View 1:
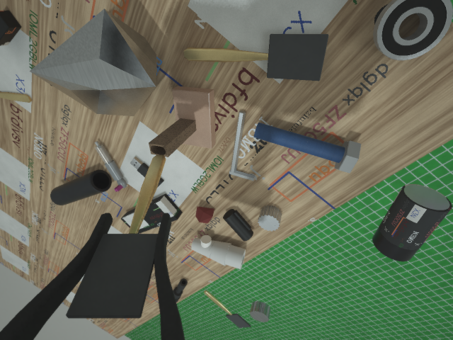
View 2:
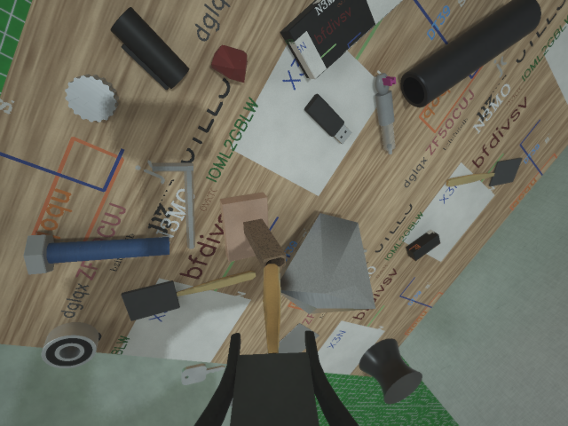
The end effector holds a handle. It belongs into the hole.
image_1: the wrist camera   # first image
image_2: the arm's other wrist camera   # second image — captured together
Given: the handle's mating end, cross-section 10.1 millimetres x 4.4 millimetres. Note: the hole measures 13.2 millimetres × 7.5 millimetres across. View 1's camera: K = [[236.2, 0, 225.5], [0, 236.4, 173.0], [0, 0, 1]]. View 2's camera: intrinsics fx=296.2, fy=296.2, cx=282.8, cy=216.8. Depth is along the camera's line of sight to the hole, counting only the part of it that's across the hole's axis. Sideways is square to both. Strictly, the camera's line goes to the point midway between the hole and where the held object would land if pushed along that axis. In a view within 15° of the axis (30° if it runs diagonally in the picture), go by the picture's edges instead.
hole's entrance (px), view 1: (158, 150)
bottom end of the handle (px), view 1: (160, 156)
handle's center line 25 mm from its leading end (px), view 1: (152, 177)
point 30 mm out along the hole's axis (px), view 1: (134, 171)
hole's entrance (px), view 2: (275, 263)
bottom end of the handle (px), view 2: (271, 265)
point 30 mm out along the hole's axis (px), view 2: (292, 292)
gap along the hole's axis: 0.39 cm
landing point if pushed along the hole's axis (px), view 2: (269, 261)
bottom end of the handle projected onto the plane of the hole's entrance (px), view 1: (163, 153)

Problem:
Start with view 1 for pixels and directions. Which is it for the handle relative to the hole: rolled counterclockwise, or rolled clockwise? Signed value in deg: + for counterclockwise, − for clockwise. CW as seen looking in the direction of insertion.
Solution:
-1

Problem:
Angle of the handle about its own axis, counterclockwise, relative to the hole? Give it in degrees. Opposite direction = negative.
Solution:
-1

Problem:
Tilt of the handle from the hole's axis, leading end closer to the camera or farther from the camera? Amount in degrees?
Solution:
10° farther

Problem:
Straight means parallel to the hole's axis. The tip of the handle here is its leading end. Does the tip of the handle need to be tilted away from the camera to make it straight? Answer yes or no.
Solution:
no

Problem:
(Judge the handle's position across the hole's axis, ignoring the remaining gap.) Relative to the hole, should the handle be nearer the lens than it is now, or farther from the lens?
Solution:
Farther

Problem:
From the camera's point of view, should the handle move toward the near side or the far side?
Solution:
Toward the far side.

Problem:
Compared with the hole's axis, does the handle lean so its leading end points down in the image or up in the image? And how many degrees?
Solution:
17° up

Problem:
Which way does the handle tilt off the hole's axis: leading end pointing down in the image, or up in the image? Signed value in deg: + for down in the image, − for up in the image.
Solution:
-17

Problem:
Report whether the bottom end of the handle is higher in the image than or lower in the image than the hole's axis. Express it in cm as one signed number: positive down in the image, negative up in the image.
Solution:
0.43

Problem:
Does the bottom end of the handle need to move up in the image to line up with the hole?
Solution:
yes

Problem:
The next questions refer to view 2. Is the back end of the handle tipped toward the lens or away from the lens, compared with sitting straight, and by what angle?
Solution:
Toward the lens, 13°
